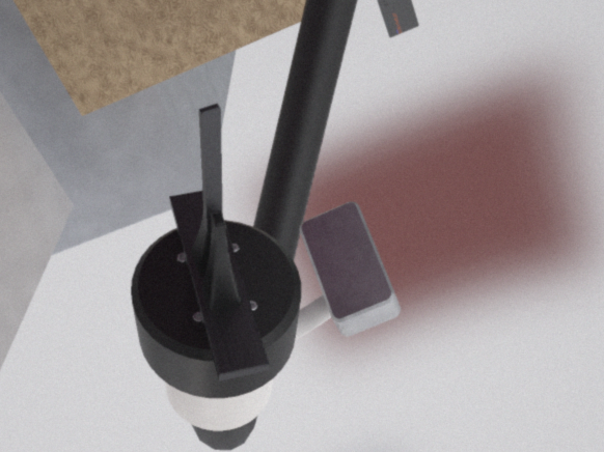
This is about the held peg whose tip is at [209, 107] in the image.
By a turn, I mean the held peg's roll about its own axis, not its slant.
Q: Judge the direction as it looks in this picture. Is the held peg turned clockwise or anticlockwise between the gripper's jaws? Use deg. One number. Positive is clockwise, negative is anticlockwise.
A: -11

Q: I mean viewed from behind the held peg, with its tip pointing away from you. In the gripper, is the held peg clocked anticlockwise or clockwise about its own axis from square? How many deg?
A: 11° clockwise

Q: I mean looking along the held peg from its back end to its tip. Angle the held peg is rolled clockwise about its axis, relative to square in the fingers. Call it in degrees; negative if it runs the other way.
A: +11
